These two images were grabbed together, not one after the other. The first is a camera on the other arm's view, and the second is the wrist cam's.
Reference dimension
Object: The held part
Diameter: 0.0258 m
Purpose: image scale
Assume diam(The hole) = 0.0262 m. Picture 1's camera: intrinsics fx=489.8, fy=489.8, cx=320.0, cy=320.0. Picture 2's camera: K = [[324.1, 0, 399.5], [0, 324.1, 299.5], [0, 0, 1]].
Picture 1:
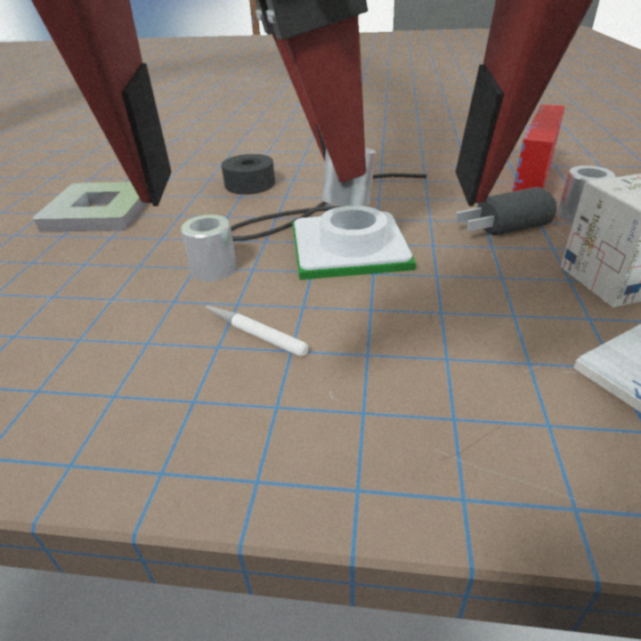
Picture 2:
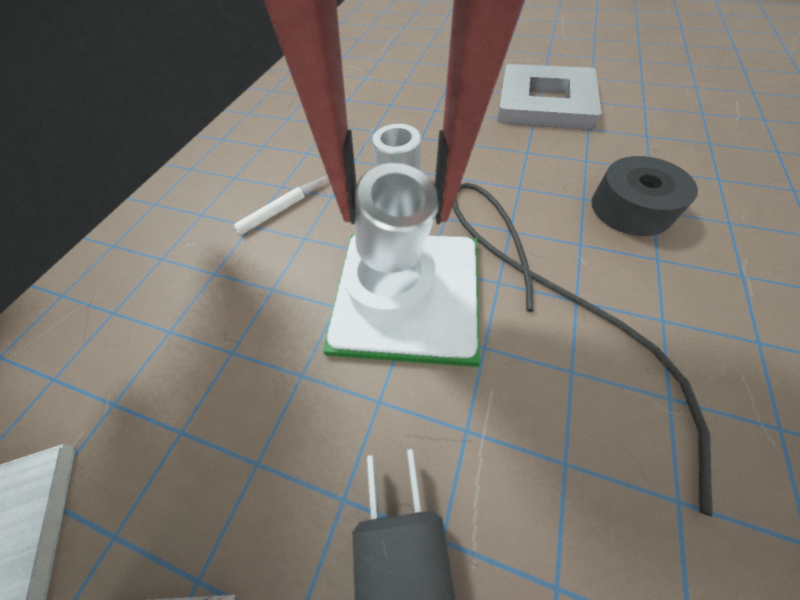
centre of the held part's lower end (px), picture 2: x=389, y=242
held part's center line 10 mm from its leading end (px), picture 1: x=347, y=182
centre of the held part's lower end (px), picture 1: x=345, y=201
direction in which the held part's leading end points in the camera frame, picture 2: [-0.13, 0.38, 0.92]
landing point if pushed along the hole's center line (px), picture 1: x=345, y=219
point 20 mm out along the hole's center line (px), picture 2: x=384, y=234
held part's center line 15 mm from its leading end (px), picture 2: x=393, y=218
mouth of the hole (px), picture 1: x=353, y=219
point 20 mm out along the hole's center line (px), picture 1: x=353, y=184
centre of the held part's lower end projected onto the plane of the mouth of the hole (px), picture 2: x=391, y=261
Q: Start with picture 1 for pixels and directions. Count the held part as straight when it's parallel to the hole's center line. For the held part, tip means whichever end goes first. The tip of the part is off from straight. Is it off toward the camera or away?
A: toward
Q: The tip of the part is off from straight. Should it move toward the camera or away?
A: away
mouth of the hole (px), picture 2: x=389, y=269
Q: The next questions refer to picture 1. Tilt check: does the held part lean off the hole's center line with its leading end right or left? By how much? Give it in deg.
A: left, 6°
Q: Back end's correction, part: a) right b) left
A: b
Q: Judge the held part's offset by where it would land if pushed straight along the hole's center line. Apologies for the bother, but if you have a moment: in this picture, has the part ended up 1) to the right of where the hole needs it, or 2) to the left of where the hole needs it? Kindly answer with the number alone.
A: 2
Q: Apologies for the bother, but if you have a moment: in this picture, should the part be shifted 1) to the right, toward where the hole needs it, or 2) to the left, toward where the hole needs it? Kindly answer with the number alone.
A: 1
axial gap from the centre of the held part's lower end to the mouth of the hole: 11.0 mm
